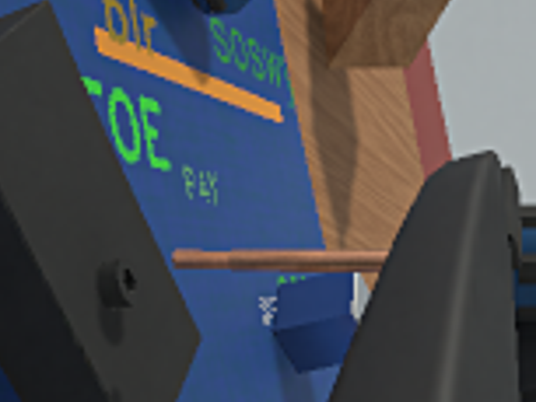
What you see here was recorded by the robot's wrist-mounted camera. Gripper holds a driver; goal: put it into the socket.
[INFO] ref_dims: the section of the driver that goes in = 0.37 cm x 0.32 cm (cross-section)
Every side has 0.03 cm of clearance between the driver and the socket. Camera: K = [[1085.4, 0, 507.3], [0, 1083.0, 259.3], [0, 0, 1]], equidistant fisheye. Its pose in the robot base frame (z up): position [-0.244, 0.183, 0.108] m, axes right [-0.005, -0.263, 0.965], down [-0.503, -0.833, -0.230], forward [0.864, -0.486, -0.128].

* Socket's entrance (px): [129, 281]
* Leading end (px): [174, 260]
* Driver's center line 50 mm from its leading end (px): [469, 261]
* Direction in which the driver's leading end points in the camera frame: [-1.00, -0.01, -0.08]
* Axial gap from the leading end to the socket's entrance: 10 mm
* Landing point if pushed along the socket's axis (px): [126, 272]
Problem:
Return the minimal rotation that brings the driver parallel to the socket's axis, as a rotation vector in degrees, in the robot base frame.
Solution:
[-18, -4, 0]
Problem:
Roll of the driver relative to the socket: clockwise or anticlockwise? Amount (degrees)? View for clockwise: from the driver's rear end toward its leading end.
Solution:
Unclear from this view: probably between 48° clockwise and 26° anticlockwise. A closer look or another angle would help.
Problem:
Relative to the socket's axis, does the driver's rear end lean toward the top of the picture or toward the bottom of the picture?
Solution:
Down
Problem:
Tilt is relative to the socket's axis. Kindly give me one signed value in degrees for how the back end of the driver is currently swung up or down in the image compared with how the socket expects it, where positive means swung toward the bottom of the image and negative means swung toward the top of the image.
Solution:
+15°
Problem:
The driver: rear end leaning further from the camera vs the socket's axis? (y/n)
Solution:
Yes
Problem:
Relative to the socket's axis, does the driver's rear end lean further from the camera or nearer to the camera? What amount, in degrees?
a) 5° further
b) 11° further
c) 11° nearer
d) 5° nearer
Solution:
b
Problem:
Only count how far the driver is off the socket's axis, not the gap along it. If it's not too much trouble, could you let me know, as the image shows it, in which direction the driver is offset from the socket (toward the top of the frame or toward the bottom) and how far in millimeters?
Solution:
Toward the top of the frame, 2 mm
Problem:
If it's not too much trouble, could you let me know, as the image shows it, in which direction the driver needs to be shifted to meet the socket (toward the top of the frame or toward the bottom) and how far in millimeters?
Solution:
Toward the bottom of the frame, 2 mm
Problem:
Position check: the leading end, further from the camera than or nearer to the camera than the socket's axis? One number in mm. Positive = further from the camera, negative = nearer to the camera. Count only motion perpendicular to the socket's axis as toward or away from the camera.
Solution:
-1
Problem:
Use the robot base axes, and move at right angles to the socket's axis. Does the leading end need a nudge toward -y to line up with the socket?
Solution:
Yes
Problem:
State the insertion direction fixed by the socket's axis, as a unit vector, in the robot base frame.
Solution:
[0.00, 0.00, -1.00]
